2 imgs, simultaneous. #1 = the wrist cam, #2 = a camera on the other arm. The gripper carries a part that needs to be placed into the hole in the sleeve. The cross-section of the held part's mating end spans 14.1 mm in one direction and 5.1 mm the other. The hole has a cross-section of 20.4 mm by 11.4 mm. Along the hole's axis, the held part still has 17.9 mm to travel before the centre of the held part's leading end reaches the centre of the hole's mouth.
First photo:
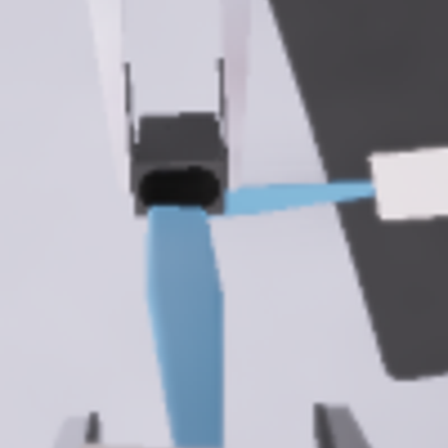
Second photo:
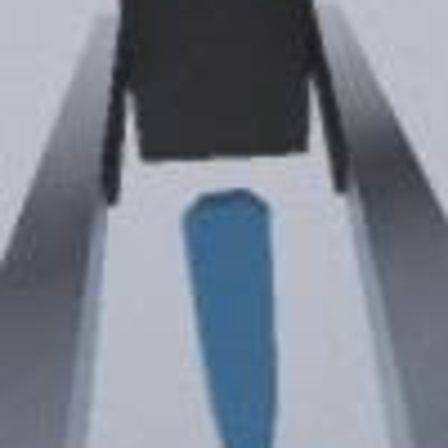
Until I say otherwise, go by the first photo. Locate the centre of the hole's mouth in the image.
[179, 189]
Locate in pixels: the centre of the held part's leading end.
[177, 213]
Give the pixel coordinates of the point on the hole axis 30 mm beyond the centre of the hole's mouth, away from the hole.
[178, 228]
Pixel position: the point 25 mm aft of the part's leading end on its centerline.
[180, 243]
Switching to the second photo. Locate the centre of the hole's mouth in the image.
[222, 121]
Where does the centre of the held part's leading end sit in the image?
[223, 197]
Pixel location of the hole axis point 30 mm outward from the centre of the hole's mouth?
[228, 246]
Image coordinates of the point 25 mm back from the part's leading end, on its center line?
[233, 293]
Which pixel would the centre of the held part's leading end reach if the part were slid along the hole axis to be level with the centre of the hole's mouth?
[219, 119]
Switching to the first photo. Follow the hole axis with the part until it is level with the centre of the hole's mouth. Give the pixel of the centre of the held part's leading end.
[177, 191]
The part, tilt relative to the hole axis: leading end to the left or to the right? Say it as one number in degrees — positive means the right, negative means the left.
-2
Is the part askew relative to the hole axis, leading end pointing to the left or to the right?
left
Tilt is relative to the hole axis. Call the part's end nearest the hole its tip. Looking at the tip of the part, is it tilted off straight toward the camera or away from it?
Away
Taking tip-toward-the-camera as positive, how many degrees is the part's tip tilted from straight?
-3 degrees
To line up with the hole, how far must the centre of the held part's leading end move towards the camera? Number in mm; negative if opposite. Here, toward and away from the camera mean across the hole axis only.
0
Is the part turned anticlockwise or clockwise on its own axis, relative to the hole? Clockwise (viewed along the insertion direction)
clockwise
